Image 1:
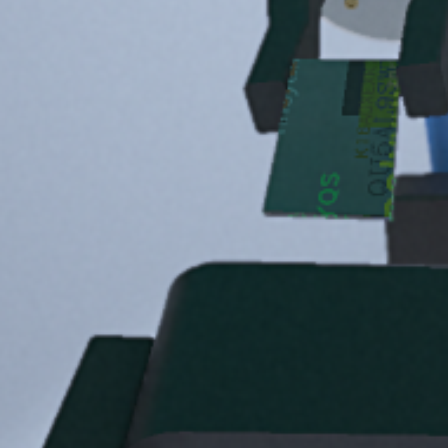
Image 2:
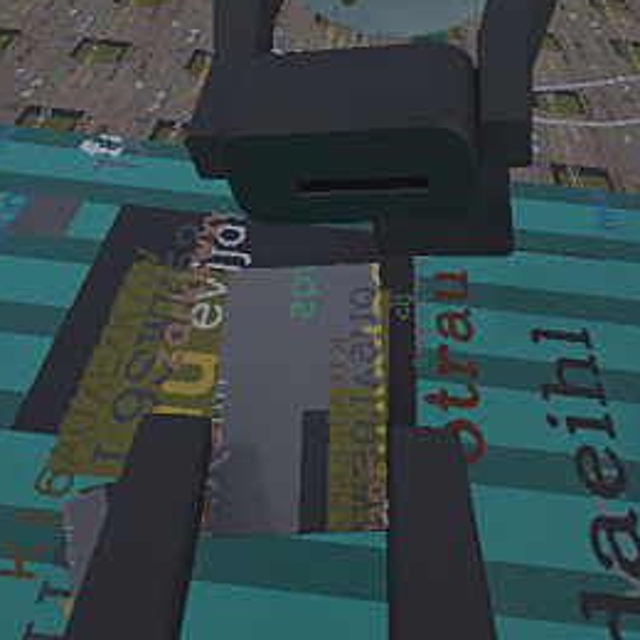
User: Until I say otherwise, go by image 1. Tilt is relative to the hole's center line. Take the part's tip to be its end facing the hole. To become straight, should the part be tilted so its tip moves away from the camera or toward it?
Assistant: It should be tilted so its tip moves toward the camera.
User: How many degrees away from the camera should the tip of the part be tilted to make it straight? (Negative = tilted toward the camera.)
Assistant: -18°
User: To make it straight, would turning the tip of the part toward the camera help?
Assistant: Yes
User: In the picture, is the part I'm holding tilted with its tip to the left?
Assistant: Yes
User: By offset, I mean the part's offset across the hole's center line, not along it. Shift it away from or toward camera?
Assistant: Toward
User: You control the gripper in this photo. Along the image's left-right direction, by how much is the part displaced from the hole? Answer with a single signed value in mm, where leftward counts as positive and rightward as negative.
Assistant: +5.3 mm
